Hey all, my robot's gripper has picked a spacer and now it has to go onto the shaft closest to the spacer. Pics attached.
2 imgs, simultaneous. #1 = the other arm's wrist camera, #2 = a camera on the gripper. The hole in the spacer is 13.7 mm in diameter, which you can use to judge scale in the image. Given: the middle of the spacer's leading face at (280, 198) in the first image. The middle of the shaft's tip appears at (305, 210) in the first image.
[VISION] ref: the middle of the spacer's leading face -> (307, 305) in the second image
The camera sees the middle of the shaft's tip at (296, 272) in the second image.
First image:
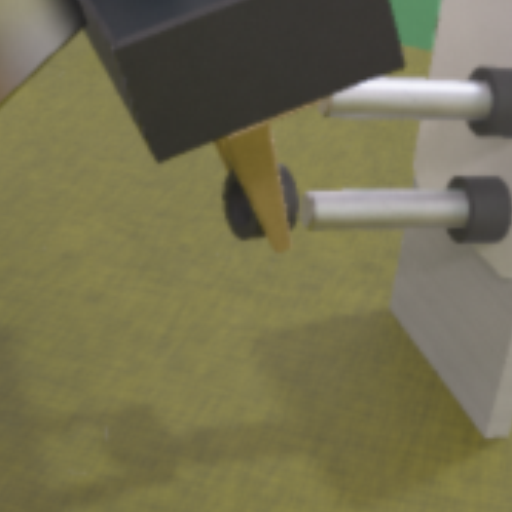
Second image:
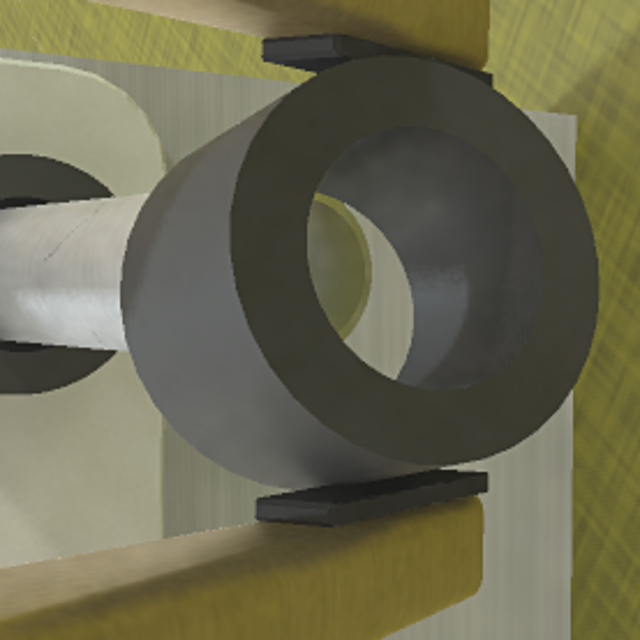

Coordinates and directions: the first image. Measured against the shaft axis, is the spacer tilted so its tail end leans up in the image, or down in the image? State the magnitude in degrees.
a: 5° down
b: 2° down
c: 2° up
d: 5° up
a
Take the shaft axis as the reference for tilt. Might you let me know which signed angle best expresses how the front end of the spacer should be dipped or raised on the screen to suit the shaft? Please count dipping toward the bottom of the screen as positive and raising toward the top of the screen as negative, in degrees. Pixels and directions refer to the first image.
+5°
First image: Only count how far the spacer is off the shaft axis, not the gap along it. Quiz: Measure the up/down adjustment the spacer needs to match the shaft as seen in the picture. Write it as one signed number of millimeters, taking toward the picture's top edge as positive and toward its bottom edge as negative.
-4 mm
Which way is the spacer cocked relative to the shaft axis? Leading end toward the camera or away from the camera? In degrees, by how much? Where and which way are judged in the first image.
away, 10°
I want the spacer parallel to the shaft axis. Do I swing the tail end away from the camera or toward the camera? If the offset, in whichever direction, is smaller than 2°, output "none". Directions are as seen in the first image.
away
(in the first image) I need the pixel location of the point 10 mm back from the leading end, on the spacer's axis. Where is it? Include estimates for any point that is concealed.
(250, 202)
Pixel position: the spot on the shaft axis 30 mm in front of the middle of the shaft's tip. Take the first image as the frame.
(206, 213)
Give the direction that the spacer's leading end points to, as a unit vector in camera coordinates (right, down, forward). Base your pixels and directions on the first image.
[0.88, -0.18, 0.44]
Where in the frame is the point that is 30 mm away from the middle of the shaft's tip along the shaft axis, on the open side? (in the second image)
(596, 269)
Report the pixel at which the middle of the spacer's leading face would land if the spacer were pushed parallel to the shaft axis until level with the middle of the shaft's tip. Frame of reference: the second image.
(249, 304)
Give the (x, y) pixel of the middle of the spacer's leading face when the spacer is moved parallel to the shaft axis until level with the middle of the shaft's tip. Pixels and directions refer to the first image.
(304, 198)
